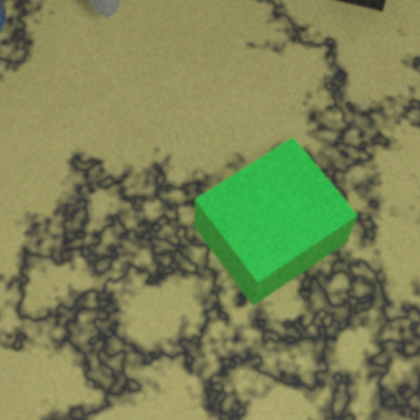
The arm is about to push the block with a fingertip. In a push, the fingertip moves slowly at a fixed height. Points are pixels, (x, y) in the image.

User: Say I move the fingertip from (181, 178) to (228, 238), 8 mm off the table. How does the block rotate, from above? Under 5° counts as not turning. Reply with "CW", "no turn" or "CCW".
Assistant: CCW
